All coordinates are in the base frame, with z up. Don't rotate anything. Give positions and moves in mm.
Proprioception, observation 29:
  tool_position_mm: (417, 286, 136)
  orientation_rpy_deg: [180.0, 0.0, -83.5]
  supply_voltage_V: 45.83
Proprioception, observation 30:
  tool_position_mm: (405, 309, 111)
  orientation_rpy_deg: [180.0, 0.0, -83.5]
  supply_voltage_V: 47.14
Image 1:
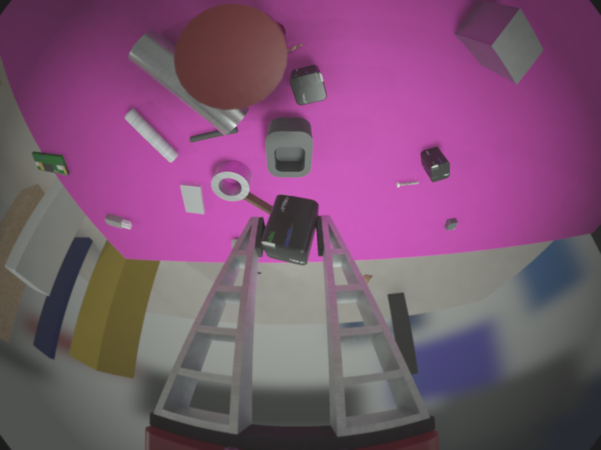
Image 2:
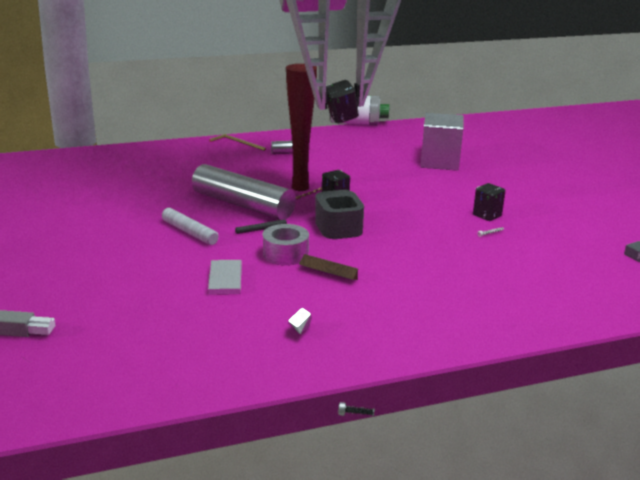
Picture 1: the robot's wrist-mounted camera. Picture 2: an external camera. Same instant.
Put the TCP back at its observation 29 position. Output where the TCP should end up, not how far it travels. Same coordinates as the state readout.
(417, 286, 136)
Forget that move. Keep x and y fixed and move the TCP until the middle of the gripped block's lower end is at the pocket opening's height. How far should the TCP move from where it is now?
(0, 0, -76)
